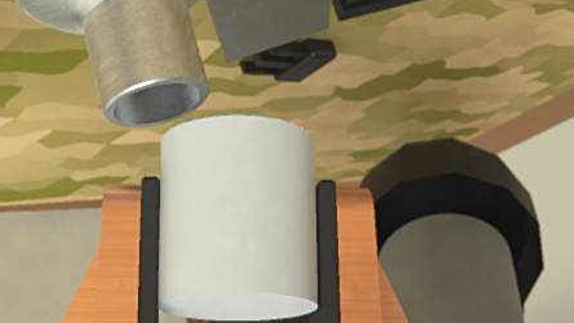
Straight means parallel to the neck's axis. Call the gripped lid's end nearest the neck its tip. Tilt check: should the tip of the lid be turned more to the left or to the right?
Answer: left

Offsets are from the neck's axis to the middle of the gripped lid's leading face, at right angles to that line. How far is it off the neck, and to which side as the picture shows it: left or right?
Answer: 8.8 mm to the right

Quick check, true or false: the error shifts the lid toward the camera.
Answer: True

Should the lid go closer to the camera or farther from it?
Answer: Farther
